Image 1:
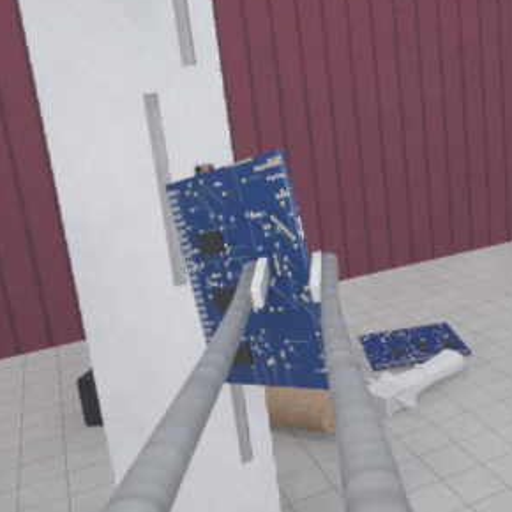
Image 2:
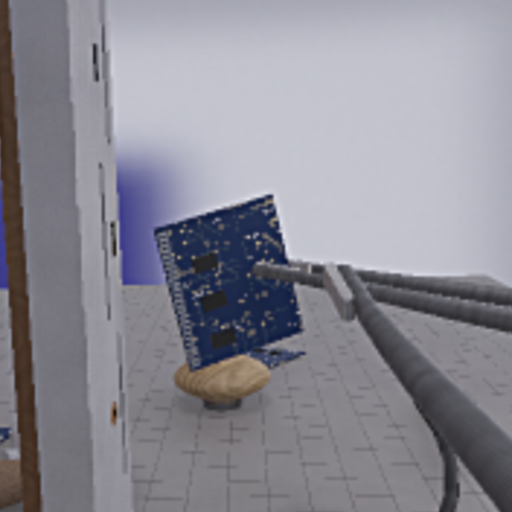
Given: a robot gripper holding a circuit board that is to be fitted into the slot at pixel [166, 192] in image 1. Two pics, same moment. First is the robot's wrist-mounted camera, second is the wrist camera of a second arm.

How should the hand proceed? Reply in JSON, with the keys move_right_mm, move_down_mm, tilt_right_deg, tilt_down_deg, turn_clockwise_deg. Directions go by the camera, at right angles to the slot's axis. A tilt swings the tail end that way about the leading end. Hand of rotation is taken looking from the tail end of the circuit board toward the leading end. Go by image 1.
{"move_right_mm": -4.1, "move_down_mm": -20.9, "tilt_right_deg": -27, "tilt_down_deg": 15, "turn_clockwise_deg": 2}

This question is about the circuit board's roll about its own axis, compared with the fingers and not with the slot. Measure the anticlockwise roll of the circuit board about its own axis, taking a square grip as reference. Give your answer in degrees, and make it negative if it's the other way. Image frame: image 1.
+10
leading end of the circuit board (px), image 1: (193, 284)
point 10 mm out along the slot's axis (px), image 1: (168, 197)
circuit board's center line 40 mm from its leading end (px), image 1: (292, 272)
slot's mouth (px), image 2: (105, 243)
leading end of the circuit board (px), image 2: (172, 301)
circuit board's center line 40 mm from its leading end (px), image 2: (273, 268)
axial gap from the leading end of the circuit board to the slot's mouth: 22.4 mm
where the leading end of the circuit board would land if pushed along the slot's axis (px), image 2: (109, 302)
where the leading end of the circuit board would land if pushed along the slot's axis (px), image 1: (185, 263)
